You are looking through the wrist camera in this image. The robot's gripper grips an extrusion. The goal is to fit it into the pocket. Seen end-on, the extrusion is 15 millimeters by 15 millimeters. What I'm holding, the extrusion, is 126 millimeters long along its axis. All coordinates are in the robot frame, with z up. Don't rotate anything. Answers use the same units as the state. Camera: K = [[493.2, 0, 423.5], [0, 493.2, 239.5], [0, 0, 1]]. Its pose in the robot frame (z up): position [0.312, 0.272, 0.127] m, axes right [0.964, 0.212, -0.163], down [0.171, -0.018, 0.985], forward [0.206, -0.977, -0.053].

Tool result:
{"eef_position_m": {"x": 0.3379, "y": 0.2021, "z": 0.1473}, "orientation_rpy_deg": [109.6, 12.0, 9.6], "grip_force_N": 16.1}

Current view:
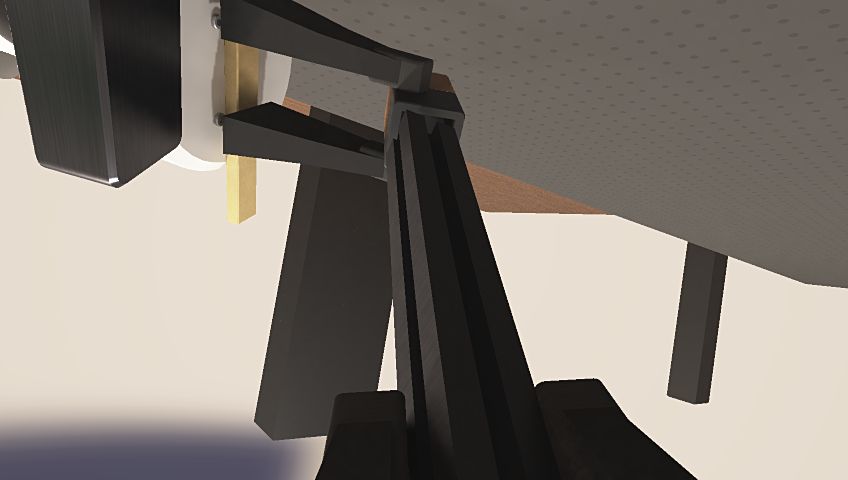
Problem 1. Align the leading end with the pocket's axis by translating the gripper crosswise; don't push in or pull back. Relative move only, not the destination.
{"x": 0.0030, "y": -0.0020, "z": 0.0031}

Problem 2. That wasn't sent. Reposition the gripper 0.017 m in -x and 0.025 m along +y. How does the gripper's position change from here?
{"x": -0.0170, "y": 0.0250, "z": 0.0000}
